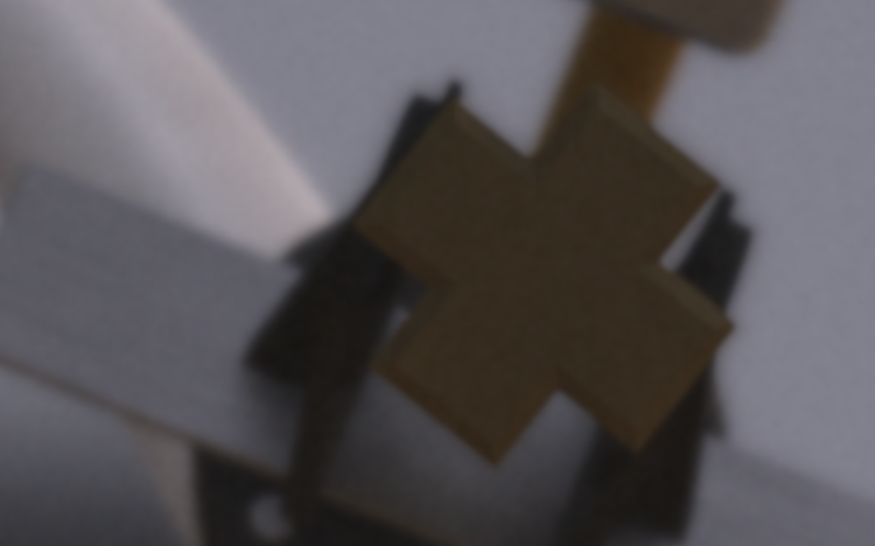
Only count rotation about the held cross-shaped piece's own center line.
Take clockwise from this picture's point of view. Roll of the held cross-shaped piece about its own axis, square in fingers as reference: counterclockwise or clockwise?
Clockwise
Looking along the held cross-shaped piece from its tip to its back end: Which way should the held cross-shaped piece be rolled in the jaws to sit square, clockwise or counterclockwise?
Counterclockwise
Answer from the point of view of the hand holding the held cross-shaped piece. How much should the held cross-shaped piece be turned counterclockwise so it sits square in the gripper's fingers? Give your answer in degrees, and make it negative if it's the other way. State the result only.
-17
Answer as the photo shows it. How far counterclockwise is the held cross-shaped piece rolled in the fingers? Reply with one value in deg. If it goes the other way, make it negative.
-17
